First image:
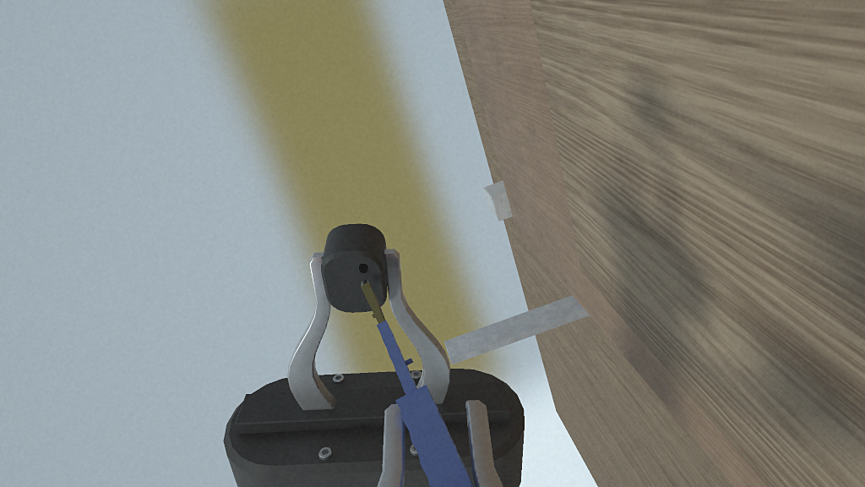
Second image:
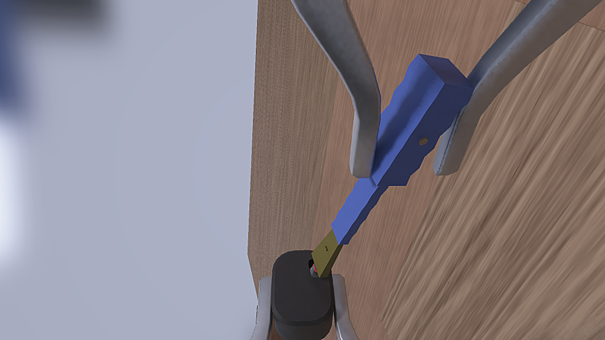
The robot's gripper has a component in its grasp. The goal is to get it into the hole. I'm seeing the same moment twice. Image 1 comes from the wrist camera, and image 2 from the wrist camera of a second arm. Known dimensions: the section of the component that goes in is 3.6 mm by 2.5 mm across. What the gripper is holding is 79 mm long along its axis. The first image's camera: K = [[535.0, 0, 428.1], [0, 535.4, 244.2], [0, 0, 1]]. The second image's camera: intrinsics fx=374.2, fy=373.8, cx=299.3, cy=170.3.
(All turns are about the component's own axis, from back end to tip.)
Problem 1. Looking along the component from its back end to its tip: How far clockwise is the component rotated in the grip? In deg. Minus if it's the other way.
-15
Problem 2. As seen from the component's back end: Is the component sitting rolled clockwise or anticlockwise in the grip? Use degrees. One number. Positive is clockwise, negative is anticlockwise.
-15
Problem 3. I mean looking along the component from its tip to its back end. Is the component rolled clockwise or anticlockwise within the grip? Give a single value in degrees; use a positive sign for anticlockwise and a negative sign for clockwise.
-15
